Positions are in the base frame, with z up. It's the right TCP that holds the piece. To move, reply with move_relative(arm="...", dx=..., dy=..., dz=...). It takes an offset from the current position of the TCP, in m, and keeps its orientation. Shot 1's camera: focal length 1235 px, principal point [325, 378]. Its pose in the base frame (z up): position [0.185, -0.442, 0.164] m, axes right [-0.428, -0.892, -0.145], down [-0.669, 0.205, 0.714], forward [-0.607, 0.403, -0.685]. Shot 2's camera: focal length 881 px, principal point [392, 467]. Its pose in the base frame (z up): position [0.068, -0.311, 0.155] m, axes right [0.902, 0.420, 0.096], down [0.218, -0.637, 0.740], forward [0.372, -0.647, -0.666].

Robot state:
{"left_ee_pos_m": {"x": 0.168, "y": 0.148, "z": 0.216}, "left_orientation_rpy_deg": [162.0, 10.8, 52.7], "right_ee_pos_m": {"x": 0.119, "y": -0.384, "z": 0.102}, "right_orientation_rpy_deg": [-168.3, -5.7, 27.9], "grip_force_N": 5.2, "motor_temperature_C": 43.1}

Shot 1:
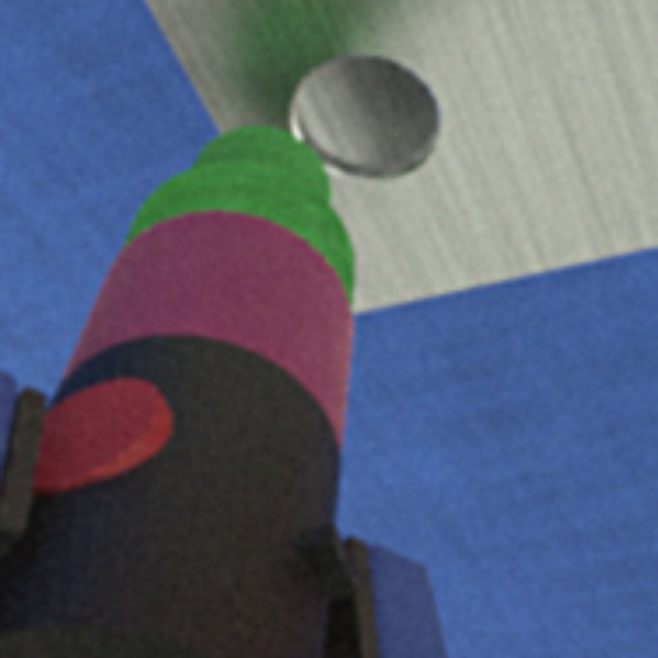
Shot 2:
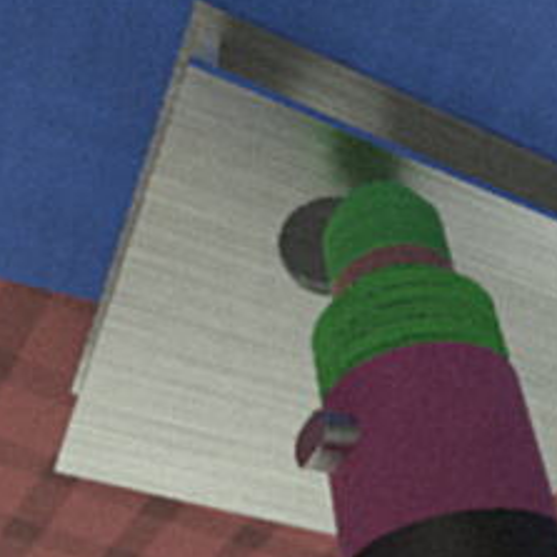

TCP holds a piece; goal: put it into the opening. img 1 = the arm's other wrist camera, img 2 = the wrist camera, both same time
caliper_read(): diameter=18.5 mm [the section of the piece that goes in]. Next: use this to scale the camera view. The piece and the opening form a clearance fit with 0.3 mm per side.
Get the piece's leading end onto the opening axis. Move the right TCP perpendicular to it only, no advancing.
move_relative(arm="right", dx=-0.001, dy=-0.013, dz=0.000)
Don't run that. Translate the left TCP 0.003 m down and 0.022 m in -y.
move_relative(arm="left", dx=0.000, dy=-0.022, dz=-0.003)
